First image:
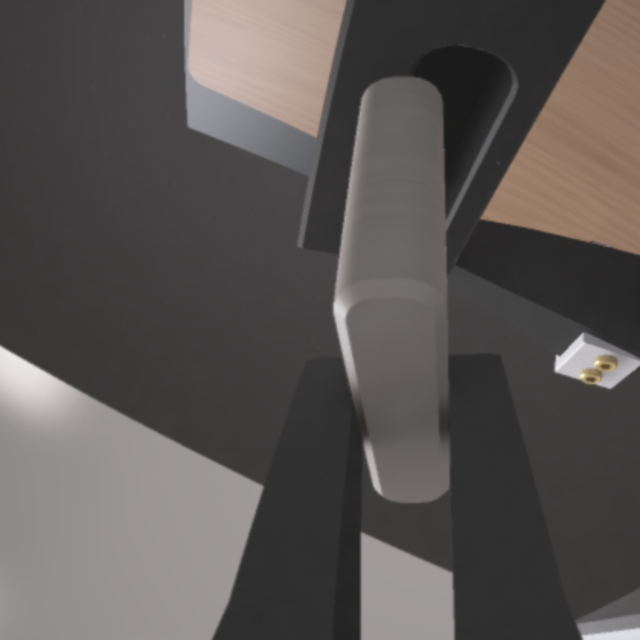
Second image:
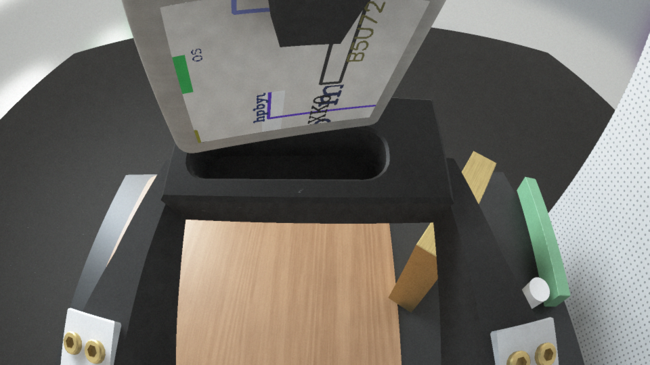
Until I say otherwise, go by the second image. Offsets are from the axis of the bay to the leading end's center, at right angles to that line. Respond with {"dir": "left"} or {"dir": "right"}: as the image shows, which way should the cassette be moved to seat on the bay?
{"dir": "left"}

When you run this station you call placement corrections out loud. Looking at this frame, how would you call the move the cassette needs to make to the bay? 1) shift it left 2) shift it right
1

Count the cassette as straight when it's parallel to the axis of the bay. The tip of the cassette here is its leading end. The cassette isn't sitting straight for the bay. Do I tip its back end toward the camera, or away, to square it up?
Away

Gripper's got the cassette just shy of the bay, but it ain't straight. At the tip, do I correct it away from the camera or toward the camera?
Toward

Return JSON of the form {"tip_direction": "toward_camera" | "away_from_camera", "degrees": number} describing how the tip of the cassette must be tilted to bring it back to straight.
{"tip_direction": "toward_camera", "degrees": 3}

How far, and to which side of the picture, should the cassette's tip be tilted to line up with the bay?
10° to the right

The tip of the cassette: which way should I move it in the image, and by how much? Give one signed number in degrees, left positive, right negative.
-10°

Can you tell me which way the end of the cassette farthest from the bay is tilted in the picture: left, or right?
Right

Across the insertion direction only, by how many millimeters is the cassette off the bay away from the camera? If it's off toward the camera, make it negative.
+2.7 mm

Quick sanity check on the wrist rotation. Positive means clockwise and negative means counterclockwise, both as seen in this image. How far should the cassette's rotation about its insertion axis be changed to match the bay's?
17°
